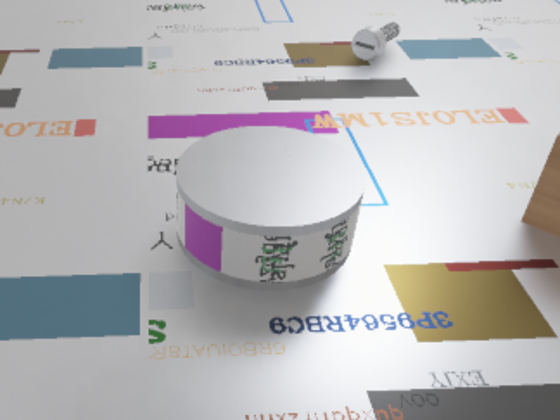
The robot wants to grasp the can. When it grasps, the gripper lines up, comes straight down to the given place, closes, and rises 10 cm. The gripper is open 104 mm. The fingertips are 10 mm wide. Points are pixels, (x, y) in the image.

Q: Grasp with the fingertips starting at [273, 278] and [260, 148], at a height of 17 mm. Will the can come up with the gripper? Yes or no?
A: Yes
